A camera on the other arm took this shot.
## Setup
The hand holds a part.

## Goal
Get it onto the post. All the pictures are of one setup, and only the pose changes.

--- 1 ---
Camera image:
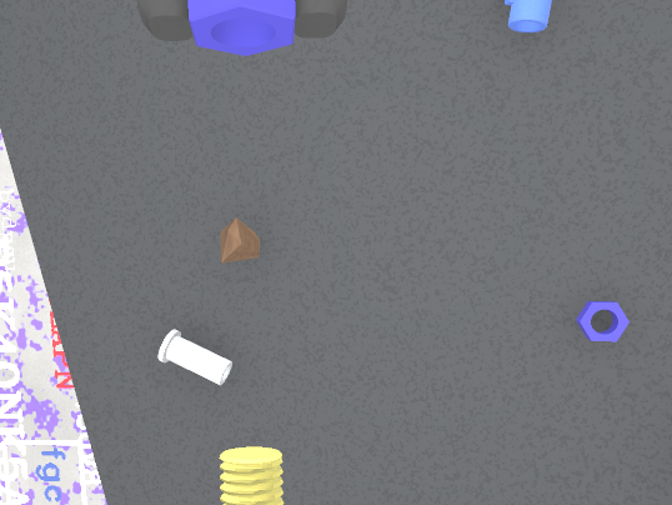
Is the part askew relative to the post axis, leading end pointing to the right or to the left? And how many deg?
0°

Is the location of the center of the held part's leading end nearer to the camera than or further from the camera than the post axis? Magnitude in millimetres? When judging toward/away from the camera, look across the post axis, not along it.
0.0 mm
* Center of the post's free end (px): (250, 452)
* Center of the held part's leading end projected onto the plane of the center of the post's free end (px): (250, 452)
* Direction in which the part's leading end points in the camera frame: [0.02, 1.00, -0.02]

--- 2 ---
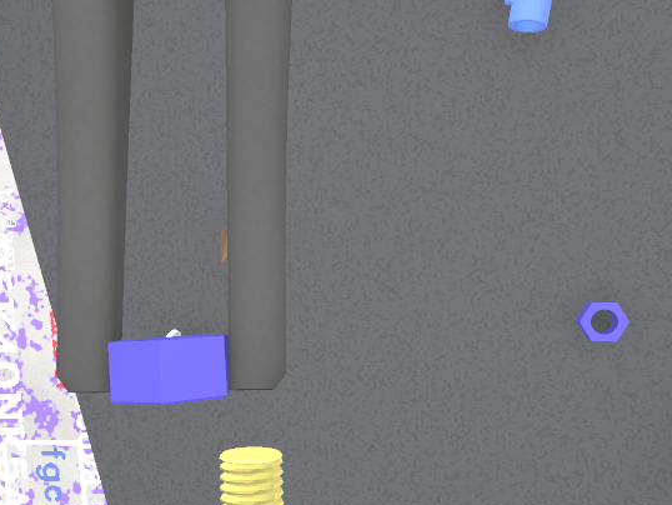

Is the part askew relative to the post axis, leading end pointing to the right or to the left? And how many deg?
2° right

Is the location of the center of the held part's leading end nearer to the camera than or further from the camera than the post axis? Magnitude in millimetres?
4.5 mm nearer
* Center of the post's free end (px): (250, 452)
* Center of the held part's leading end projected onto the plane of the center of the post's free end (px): (175, 464)
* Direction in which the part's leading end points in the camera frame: [0.06, 1.00, -0.02]

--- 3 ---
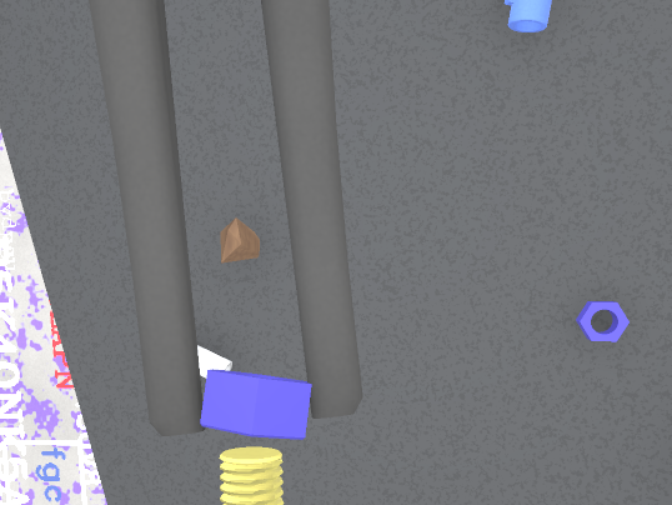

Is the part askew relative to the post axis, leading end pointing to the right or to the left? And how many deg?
9° left

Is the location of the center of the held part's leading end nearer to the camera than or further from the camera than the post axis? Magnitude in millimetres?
2.0 mm further
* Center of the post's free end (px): (250, 452)
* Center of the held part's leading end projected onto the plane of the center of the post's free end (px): (253, 449)
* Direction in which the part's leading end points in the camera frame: [-0.13, 0.99, -0.09]

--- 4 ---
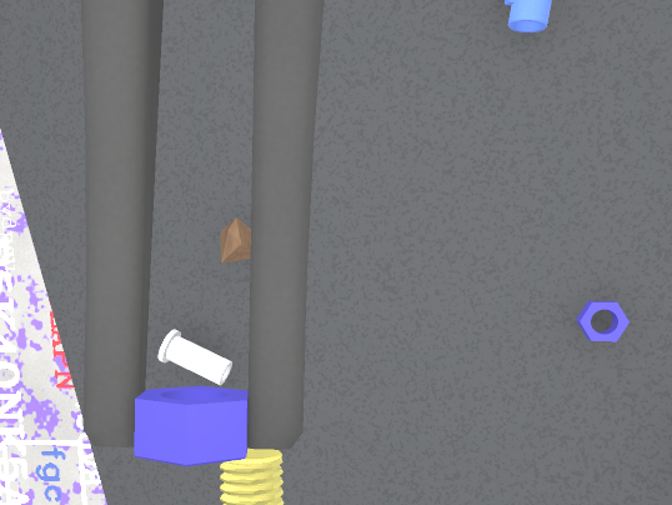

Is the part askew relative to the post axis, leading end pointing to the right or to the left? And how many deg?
2° left

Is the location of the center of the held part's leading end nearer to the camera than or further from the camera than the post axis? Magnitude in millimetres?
1.7 mm nearer
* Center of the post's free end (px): (250, 452)
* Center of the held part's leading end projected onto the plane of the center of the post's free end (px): (194, 458)
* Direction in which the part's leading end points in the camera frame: [-0.01, 1.00, 0.01]

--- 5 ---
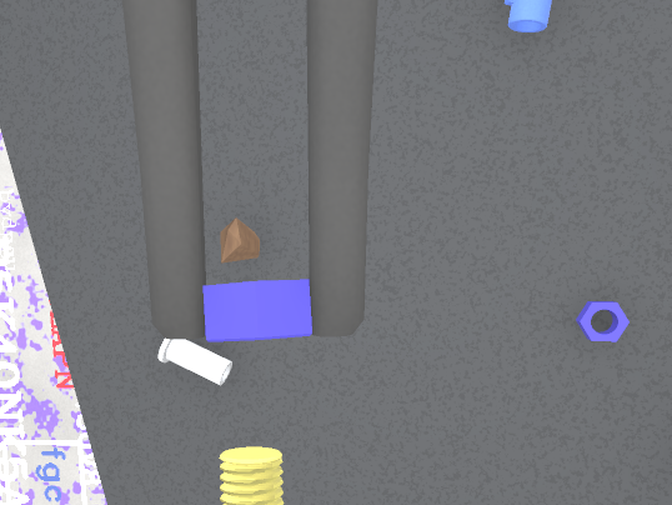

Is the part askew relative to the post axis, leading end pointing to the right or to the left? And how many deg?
2° right

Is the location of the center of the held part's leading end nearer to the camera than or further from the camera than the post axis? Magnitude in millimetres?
1.2 mm further
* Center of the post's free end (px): (250, 452)
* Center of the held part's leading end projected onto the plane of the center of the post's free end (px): (262, 450)
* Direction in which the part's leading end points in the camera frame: [0.06, 1.00, -0.02]

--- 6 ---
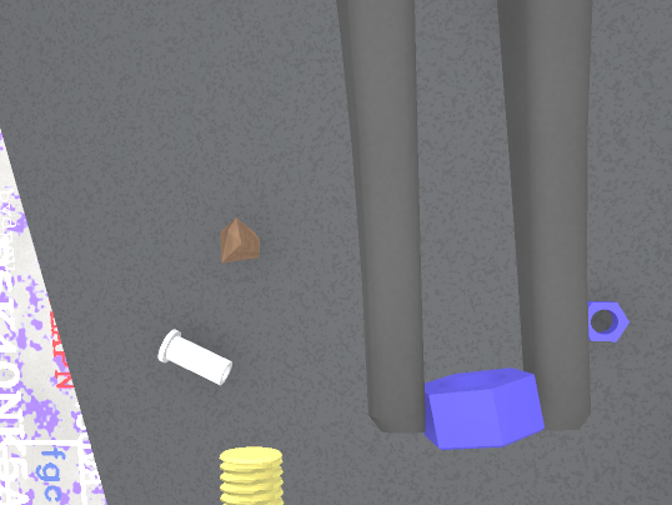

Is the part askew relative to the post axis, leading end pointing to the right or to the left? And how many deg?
10° right

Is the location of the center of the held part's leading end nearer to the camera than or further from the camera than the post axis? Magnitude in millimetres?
4.9 mm further
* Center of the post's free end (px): (250, 452)
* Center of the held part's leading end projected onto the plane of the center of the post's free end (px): (482, 447)
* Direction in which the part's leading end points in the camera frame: [0.19, 0.98, 0.00]

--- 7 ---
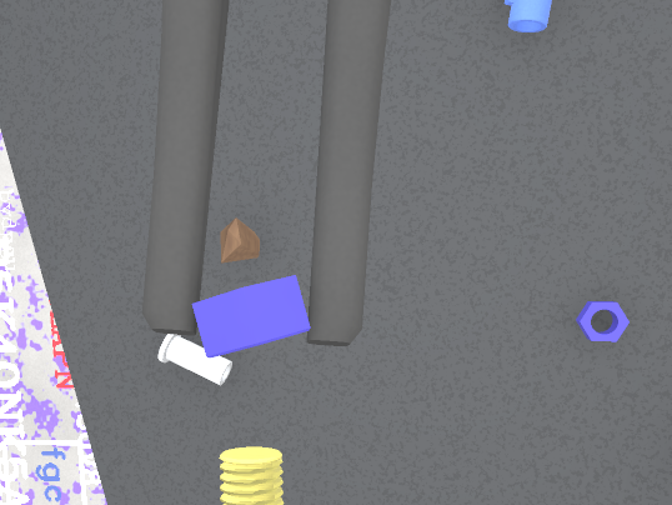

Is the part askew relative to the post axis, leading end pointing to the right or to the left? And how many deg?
14° right

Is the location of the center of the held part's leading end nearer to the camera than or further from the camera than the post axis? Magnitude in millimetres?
0.0 mm
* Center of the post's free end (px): (250, 452)
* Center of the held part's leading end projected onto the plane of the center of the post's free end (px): (262, 452)
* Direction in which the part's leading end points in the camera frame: [0.27, 0.96, -0.04]
